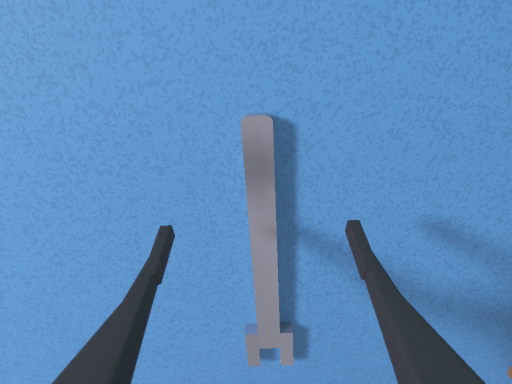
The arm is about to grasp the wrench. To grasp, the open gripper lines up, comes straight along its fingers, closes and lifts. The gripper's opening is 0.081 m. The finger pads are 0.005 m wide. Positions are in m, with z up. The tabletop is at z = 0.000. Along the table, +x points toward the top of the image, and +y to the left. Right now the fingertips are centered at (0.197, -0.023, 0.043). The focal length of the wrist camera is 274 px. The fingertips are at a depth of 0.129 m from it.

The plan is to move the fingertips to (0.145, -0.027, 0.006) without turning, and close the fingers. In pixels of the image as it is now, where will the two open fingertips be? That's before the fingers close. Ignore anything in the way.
(204, 266) and (324, 262)

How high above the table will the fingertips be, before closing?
0.006 m

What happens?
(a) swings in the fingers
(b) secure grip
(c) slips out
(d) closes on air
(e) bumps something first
b

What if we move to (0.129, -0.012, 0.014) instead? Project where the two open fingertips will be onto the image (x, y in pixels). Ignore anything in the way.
(182, 291) and (303, 288)
